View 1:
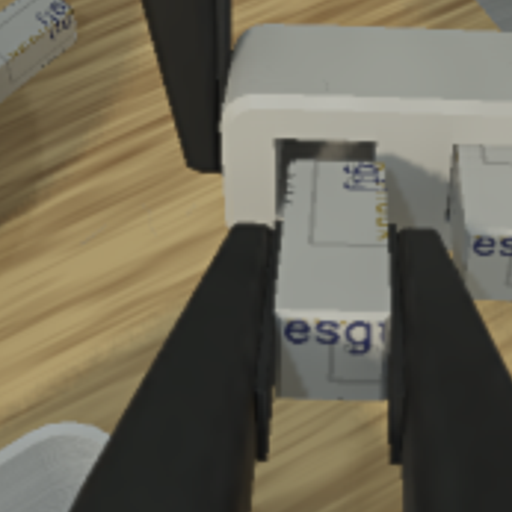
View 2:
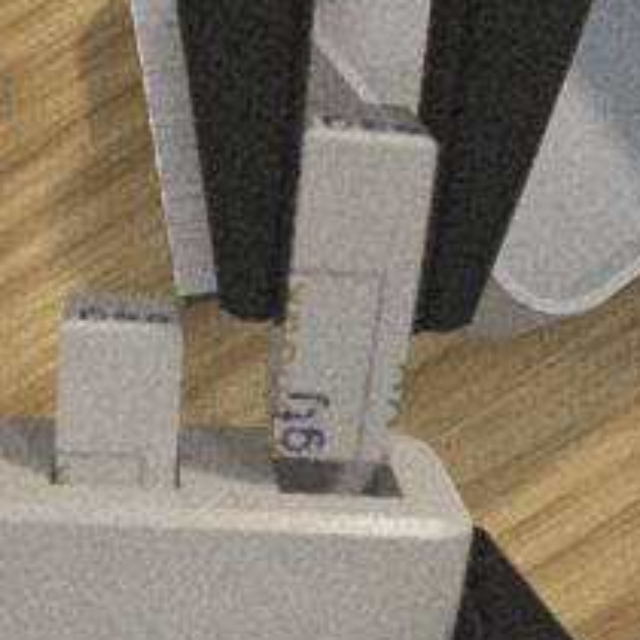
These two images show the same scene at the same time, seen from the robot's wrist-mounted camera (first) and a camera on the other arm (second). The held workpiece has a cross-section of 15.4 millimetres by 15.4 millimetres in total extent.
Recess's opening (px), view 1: [324, 180]
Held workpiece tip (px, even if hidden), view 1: [335, 199]
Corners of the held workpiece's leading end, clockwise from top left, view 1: [295, 162], [378, 165], [375, 235], [294, 233]
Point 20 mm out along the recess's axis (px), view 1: [321, 257]
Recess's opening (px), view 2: [334, 470]
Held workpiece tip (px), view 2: [323, 434]
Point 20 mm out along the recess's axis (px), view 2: [349, 330]
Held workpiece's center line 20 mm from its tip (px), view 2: [340, 299]
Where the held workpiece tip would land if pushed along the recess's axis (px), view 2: [319, 469]
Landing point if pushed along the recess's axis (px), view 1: [336, 180]
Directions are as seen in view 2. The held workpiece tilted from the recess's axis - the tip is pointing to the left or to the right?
Left
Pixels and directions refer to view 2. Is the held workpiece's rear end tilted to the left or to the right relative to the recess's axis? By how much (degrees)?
2 deg right
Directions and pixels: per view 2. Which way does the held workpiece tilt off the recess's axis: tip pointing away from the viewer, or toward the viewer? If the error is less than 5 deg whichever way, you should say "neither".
Away
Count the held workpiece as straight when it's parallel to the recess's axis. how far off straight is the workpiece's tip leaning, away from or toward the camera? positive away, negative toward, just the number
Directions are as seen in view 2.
+9°
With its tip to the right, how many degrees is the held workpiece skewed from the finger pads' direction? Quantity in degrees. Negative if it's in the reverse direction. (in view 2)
0
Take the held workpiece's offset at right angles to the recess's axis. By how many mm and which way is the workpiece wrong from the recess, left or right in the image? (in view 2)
2.0 mm left
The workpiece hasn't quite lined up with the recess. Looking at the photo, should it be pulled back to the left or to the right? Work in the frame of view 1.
It should be pulled back to the left.
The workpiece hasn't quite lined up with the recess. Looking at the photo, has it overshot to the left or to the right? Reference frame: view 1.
It has overshot to the right.
